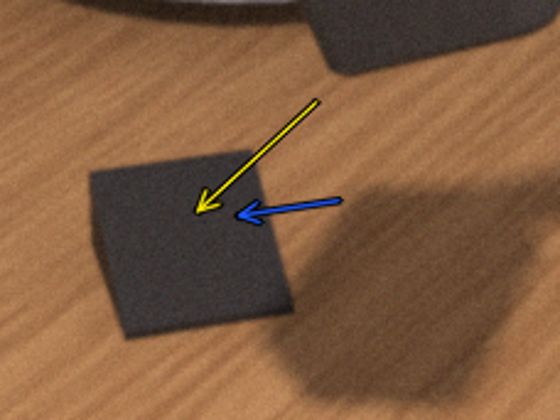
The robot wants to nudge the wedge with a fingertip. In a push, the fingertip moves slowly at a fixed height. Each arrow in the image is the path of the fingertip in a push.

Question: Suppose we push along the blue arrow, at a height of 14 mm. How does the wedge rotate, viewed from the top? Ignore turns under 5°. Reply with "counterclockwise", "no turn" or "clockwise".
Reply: no turn
